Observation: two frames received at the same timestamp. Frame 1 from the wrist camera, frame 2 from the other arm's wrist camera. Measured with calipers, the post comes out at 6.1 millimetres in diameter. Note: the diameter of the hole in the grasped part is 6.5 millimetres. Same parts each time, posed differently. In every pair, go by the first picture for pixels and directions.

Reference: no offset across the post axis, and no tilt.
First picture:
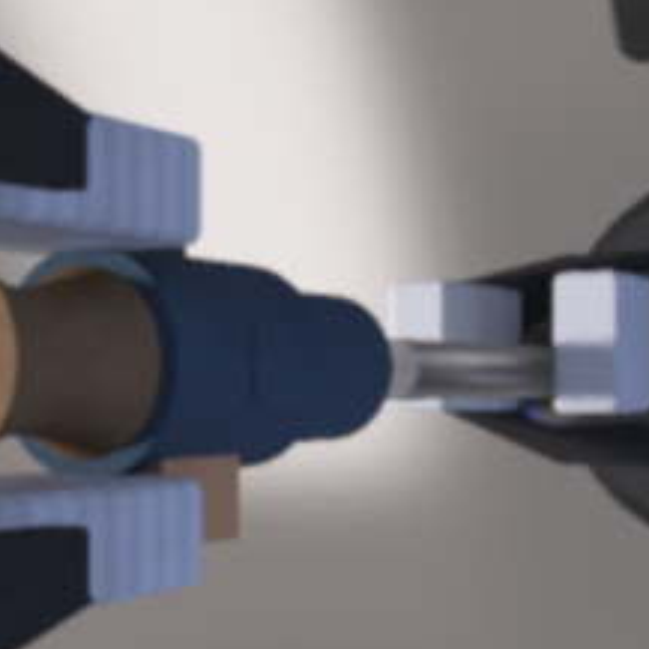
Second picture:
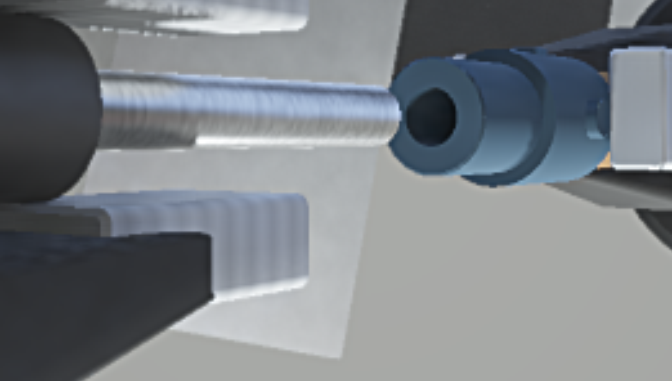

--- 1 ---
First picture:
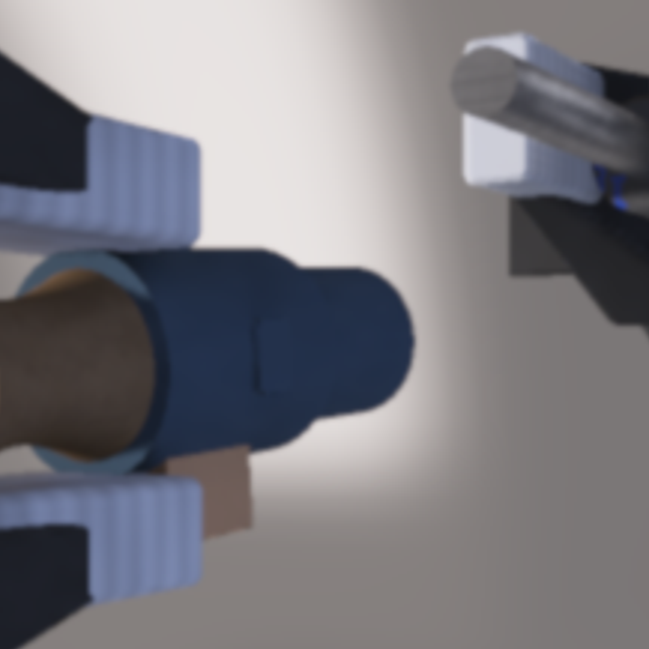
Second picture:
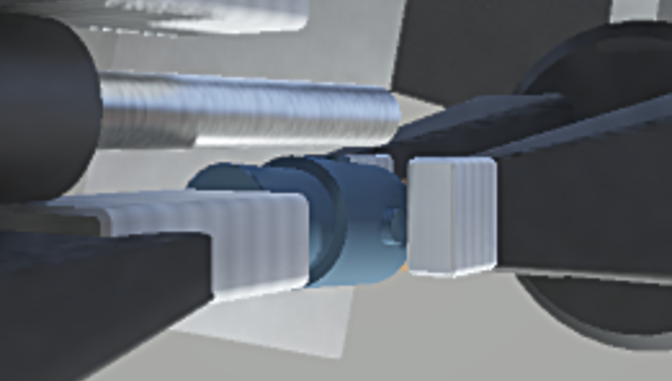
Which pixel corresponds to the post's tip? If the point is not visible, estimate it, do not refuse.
(483, 81)

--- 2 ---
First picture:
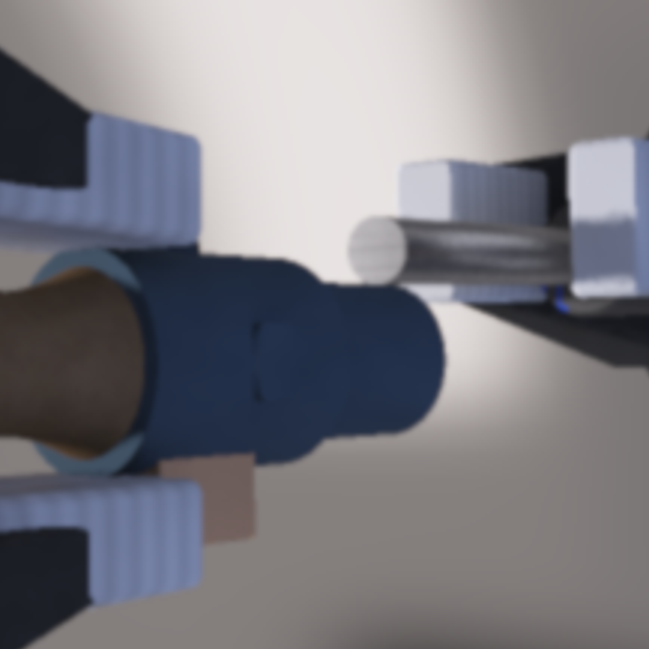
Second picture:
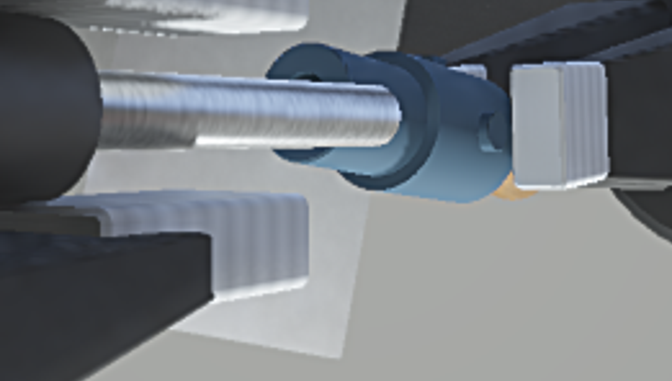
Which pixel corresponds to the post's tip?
(375, 250)
